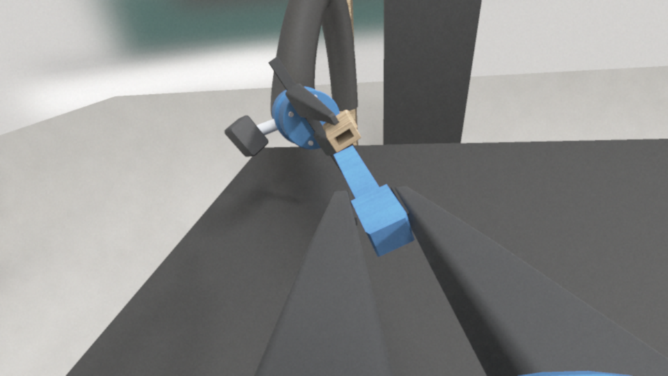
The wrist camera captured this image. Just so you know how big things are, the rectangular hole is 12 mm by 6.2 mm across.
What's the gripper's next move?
Tilt the gripped peg's back end 6° to the left and 13° nearer to the camera, pivoting on its tip. Roll it 9° anticlockwise, as seen from its back end. Move the gripped peg 2.7 mm to the right and 0.5 mm nearer to the camera. Then guide it straight in.
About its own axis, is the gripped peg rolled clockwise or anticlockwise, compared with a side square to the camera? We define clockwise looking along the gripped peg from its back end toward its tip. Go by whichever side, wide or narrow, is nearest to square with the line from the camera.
Clockwise
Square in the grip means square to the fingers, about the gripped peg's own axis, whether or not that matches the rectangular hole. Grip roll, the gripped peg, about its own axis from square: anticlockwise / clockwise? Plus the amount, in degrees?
Anticlockwise, 19°
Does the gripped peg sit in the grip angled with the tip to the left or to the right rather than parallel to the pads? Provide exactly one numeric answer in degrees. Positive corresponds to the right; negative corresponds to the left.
-10
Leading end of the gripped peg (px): (344, 154)
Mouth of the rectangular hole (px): (343, 137)
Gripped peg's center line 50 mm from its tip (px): (376, 209)
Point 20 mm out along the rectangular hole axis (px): (347, 146)
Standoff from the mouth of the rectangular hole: 30.2 mm
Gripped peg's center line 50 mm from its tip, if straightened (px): (357, 193)
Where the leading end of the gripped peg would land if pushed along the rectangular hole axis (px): (340, 139)
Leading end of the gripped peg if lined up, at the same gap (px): (349, 151)
